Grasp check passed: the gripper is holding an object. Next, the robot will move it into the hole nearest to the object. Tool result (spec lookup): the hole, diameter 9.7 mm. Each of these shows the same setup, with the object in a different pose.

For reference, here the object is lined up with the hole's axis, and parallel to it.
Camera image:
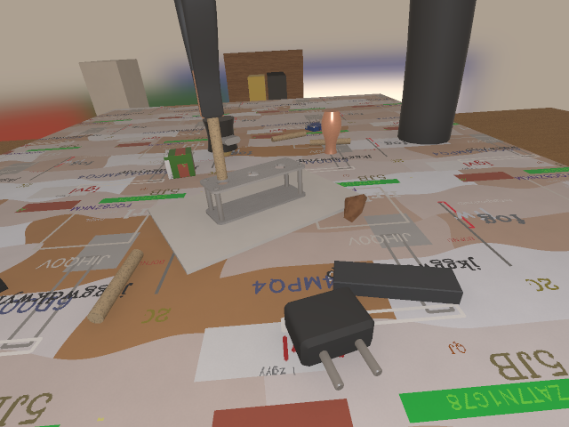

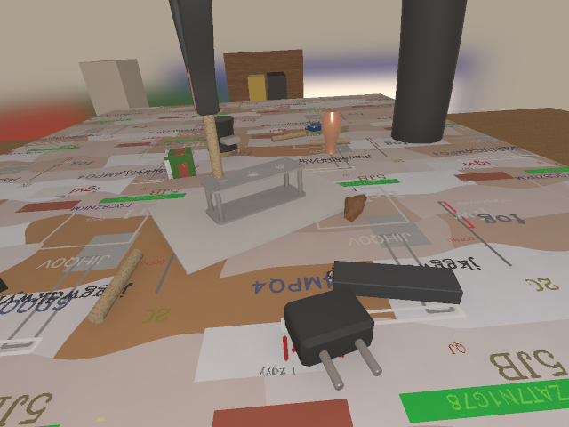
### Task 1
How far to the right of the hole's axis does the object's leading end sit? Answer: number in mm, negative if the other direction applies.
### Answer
-3.1
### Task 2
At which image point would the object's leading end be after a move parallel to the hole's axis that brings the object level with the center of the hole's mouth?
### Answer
x=219, y=182

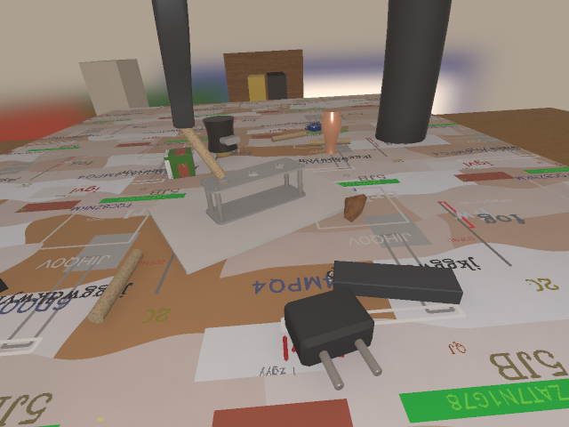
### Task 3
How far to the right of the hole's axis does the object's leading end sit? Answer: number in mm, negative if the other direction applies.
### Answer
0.3
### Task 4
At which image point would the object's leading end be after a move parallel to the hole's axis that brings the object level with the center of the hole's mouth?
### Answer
x=223, y=181

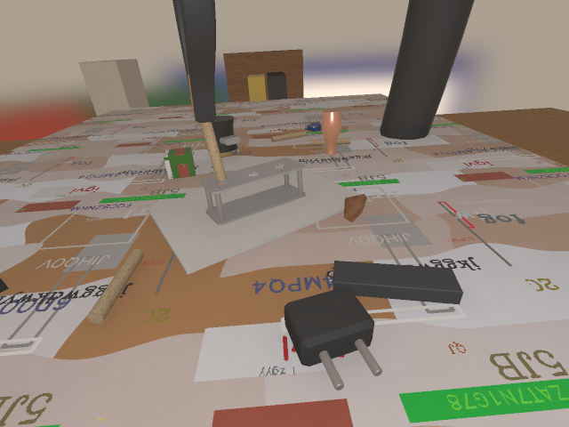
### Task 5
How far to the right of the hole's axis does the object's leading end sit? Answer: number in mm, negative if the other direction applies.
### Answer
-0.7
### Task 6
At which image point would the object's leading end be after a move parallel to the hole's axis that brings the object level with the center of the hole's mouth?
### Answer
x=222, y=181

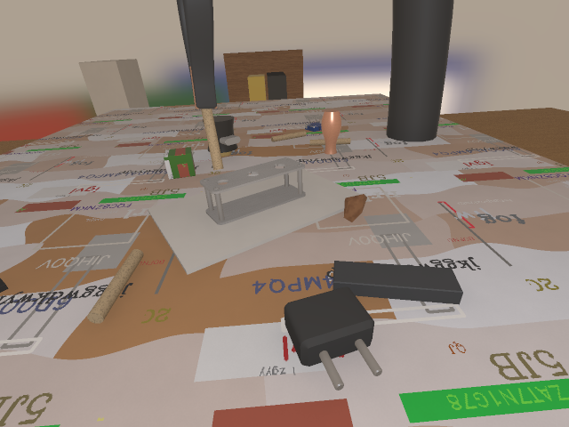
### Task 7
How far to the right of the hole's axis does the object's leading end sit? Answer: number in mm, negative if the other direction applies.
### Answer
-2.0
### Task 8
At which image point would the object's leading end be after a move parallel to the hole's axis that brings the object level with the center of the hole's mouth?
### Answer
x=220, y=178

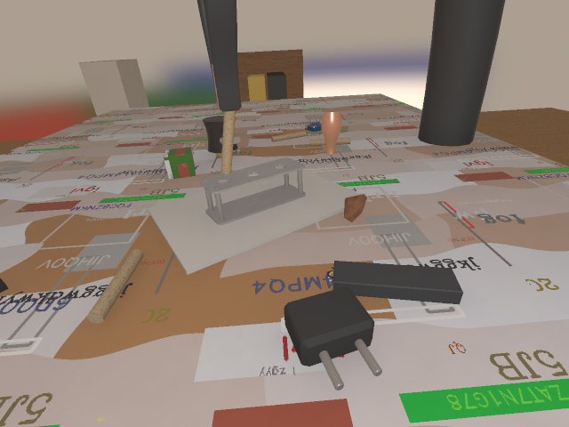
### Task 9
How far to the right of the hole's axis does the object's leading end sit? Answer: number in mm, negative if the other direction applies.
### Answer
4.0
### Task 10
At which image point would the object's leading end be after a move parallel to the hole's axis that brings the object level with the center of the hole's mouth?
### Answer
x=227, y=181

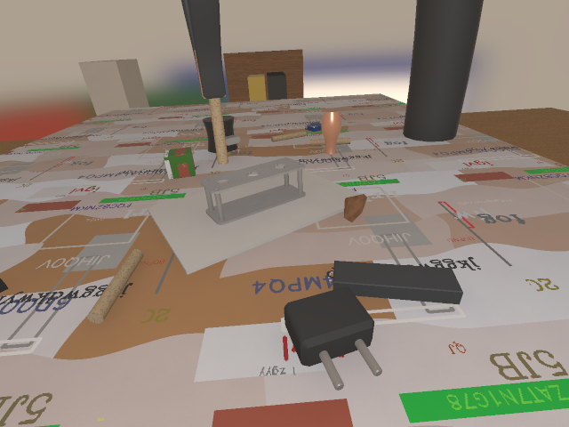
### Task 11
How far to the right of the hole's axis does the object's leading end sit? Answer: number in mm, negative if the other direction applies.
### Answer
2.8
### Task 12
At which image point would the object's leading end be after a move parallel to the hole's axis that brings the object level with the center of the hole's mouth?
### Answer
x=226, y=181

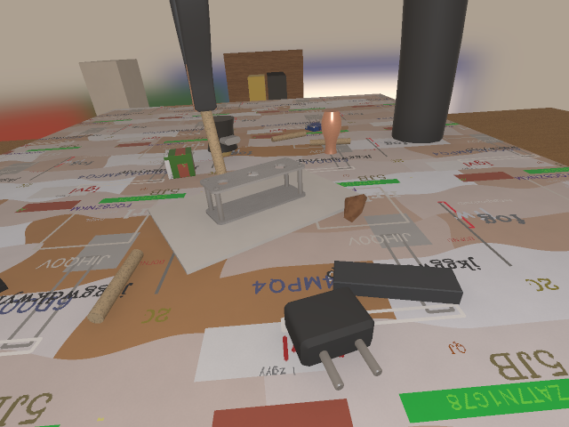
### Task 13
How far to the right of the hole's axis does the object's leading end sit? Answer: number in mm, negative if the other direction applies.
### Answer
0.0
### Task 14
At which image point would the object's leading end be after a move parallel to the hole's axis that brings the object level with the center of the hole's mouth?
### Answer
x=223, y=182
